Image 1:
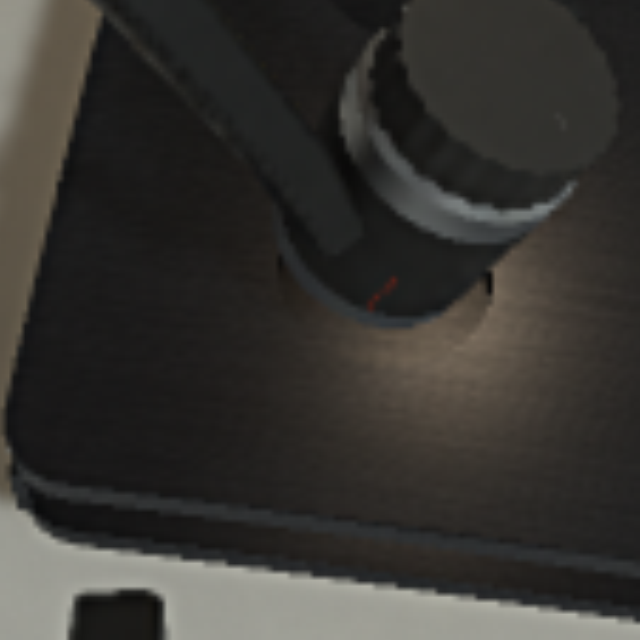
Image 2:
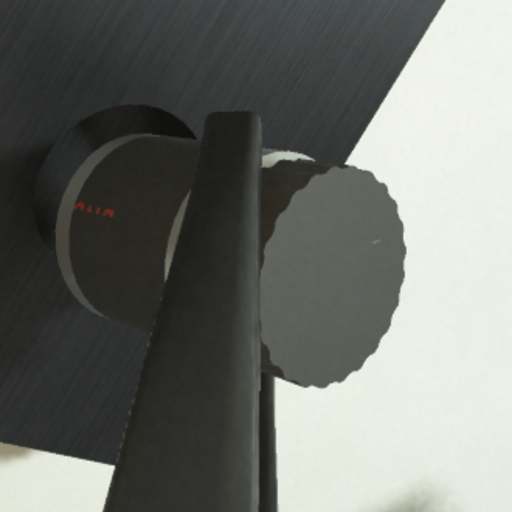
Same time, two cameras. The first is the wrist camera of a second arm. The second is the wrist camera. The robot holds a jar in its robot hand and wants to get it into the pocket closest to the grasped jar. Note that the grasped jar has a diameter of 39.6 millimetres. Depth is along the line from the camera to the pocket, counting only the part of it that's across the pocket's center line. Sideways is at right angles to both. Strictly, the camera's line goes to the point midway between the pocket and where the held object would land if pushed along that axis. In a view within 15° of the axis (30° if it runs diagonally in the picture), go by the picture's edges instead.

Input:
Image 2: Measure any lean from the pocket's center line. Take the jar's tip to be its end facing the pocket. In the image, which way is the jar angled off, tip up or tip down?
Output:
Tip down
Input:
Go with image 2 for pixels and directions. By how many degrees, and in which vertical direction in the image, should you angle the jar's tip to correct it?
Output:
18° up
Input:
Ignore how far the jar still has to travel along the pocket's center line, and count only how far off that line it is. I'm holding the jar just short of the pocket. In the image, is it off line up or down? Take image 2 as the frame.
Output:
down
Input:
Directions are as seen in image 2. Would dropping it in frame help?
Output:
No
